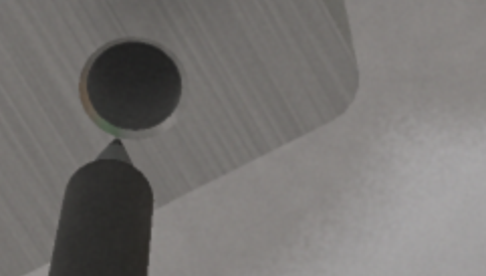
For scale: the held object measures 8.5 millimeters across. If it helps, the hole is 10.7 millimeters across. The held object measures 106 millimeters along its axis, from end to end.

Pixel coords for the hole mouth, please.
[134, 88]
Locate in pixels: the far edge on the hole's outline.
[127, 132]
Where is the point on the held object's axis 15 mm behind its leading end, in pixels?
[108, 201]
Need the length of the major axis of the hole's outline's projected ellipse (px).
96 px
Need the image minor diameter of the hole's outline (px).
89 px
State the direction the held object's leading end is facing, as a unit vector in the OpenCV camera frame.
[-0.01, -0.37, 0.93]
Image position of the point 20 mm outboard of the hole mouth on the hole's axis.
[124, 158]
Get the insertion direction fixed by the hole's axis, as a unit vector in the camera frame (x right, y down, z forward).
[0.00, -0.37, 0.93]
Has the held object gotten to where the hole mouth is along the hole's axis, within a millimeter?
No
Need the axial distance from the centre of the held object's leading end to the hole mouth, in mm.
16.2 mm
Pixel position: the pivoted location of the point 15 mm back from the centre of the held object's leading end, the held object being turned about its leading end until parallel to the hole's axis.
[107, 201]
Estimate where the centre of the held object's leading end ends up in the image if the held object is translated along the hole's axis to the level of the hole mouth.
[125, 86]
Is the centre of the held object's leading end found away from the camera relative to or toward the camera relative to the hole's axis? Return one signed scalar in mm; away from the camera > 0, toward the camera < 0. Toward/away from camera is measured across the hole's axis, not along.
-0.1
